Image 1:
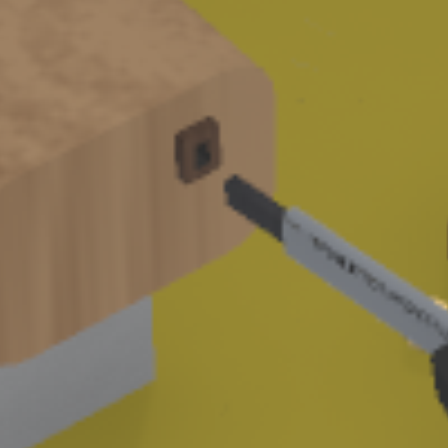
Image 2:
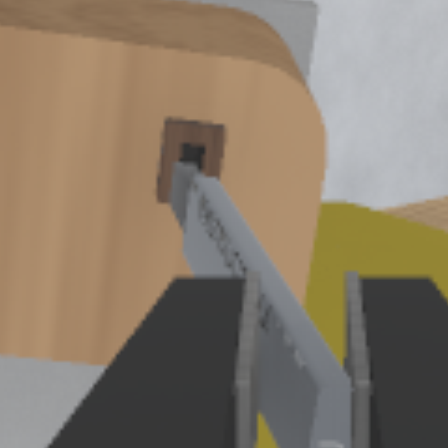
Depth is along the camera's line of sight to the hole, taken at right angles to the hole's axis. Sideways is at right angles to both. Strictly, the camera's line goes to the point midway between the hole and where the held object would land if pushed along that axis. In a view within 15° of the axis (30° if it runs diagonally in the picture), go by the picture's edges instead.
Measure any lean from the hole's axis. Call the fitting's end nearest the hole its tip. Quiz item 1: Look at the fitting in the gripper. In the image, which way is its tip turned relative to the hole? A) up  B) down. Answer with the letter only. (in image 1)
B
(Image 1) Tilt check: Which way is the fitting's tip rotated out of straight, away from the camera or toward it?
The tip is rotated 2° toward the camera.
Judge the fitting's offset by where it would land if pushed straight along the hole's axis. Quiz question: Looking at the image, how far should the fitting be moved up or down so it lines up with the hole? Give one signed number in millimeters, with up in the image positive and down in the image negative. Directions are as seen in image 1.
+1.1 mm
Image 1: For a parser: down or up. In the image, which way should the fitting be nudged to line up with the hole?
up
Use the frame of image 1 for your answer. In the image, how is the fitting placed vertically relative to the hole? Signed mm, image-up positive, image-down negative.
-1.1 mm
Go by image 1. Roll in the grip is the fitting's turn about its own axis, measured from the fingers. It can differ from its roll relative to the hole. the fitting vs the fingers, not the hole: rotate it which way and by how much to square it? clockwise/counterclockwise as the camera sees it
counterclockwise, 9°
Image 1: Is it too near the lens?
Yes
